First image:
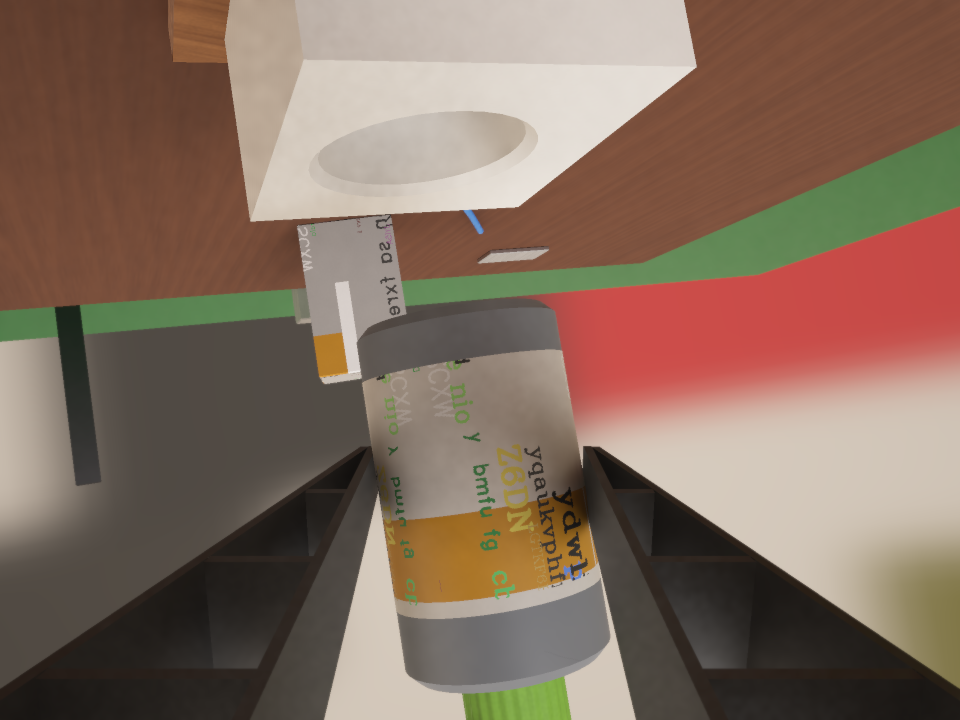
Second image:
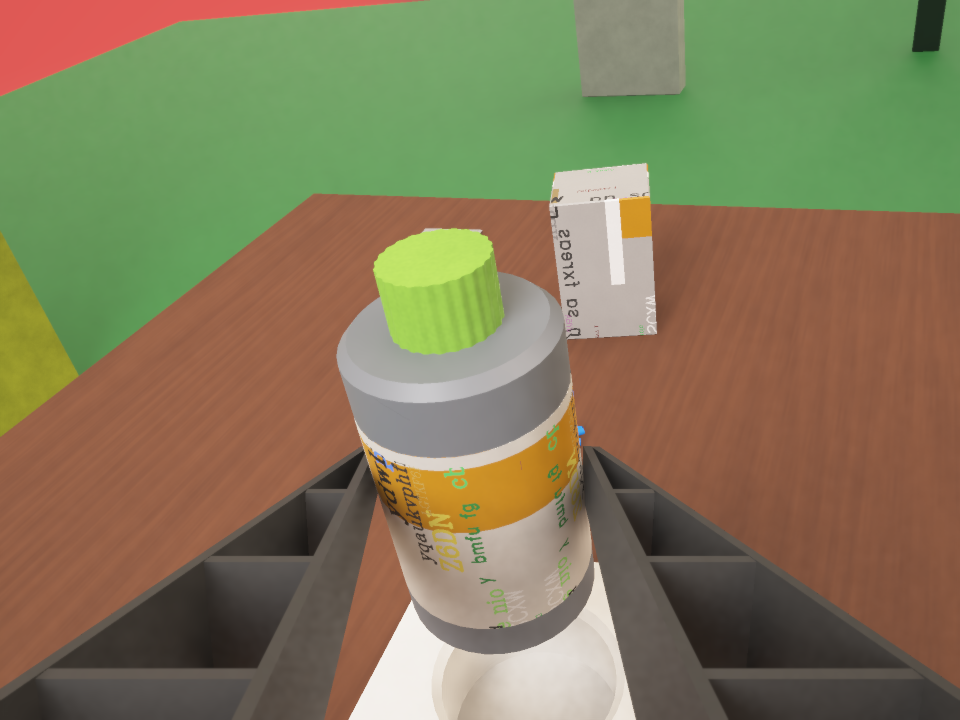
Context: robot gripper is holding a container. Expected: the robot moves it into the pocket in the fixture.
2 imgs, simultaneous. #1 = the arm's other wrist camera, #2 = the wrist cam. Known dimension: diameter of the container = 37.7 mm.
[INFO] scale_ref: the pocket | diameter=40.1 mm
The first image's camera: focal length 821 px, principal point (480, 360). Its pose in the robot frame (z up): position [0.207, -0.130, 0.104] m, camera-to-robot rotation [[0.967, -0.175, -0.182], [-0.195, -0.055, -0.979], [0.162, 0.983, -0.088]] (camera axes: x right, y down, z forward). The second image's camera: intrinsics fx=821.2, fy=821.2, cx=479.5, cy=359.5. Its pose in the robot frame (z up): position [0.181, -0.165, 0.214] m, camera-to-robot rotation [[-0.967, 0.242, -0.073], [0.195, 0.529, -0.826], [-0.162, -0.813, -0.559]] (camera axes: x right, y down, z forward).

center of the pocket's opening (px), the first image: (424, 159)
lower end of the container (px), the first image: (454, 318)
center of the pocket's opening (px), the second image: (526, 672)
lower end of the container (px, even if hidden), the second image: (503, 581)
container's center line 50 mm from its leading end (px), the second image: (461, 387)
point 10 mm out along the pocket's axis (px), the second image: (520, 645)
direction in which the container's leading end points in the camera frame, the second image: [0.16, 0.81, 0.56]
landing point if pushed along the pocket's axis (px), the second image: (523, 672)
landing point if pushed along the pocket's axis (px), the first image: (428, 158)

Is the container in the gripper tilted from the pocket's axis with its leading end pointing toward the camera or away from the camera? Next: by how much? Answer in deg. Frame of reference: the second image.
0 degrees

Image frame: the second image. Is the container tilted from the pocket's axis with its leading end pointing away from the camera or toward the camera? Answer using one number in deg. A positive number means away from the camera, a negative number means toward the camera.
0

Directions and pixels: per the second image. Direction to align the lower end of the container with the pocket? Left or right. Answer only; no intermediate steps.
right

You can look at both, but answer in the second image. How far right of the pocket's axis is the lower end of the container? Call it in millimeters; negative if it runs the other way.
-0.7
